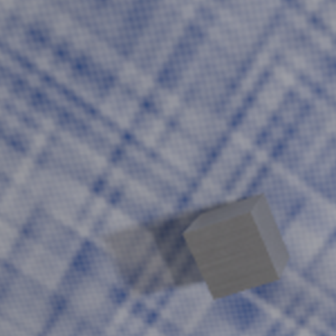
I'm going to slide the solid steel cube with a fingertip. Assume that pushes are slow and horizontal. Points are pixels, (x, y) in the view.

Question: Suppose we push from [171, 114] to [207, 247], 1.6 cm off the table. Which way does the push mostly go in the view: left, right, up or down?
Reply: down

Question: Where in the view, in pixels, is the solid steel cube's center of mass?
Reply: [239, 245]

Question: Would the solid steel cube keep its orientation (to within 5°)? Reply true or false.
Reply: false
